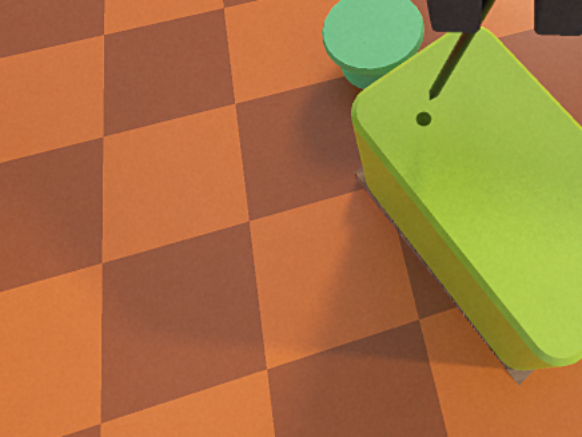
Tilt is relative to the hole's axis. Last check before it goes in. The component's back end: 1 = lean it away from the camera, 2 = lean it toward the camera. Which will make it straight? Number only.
2
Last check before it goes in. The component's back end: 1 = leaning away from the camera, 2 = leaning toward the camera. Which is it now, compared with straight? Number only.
1
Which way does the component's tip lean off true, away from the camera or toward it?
Toward
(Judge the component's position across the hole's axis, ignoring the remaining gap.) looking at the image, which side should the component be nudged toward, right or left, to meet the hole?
left
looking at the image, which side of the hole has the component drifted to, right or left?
right
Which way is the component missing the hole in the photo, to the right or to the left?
It's missing it to the right.
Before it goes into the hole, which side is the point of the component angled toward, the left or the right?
It's angled toward the left.
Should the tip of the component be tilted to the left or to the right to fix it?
The tip should be tilted to the right.
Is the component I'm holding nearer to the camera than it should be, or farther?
It's farther than it should be.
